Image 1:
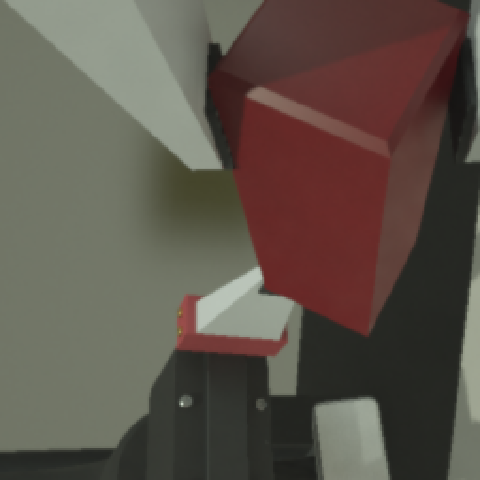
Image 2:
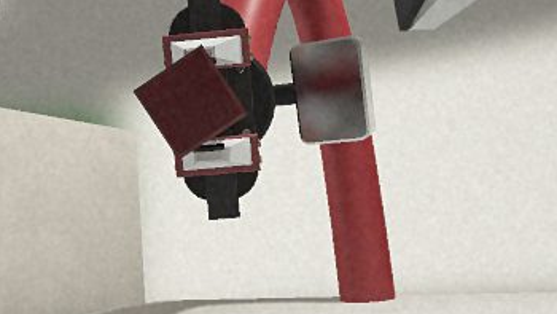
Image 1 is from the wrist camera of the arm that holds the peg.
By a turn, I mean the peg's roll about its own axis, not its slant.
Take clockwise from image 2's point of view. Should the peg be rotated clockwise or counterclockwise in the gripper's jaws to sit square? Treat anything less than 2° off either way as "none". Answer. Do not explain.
clockwise
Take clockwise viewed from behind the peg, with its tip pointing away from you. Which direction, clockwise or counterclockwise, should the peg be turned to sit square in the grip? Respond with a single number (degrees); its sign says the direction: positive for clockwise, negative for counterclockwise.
-28
